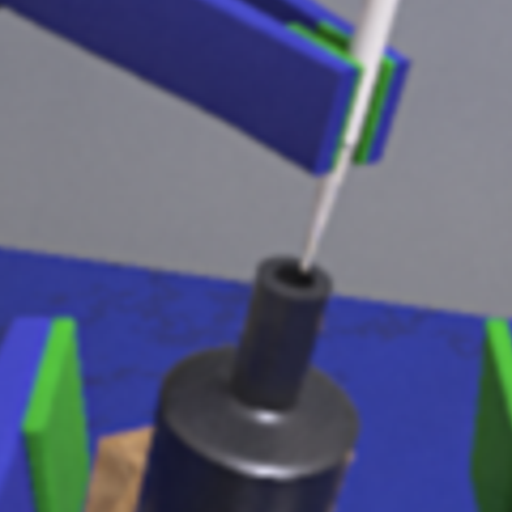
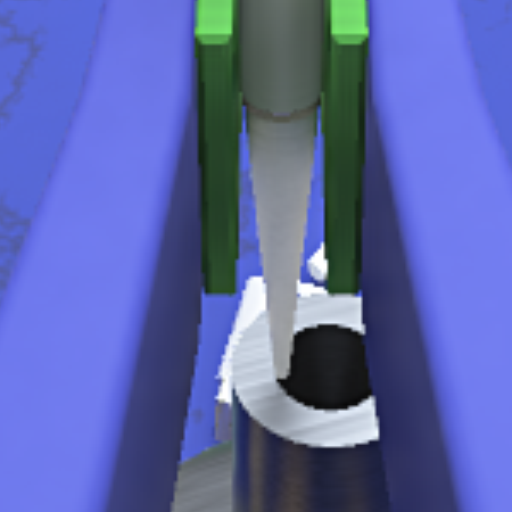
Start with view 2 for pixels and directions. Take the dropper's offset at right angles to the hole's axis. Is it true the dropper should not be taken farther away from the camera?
No
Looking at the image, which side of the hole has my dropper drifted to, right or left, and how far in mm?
Left, 3.8 mm
